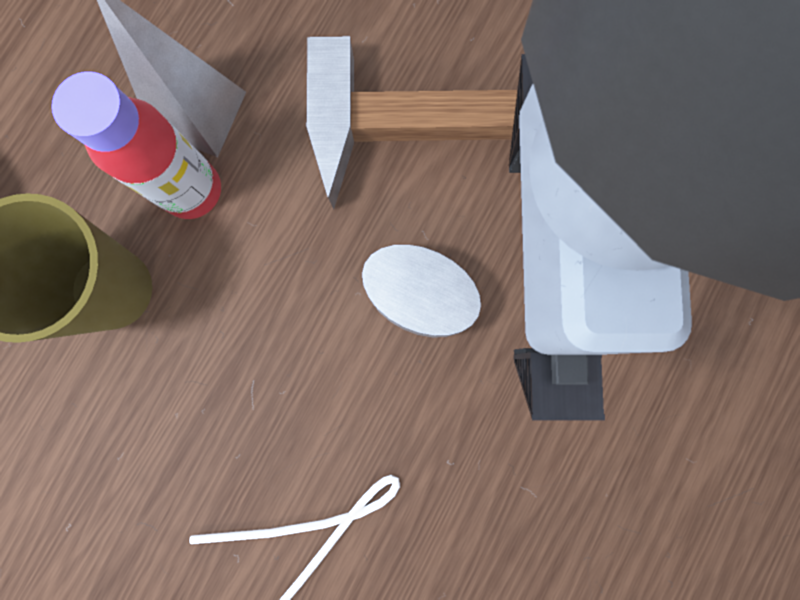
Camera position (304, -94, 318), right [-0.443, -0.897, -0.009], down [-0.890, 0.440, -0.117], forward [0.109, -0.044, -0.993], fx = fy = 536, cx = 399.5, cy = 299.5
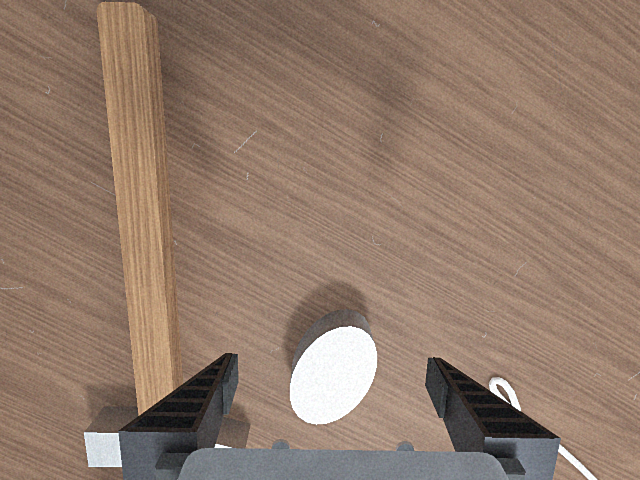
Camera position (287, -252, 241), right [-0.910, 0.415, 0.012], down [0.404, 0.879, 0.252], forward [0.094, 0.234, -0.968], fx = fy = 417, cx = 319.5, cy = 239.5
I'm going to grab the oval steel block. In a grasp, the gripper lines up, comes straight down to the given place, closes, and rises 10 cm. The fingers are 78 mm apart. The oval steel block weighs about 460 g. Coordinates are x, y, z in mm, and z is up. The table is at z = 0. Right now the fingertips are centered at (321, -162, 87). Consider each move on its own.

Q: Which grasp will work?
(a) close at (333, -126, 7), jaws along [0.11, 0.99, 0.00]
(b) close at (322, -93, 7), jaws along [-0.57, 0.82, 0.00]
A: (a)

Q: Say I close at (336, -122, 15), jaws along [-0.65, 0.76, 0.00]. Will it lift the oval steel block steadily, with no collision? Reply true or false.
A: true

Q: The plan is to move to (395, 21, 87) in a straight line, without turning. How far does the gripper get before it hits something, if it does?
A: All the way
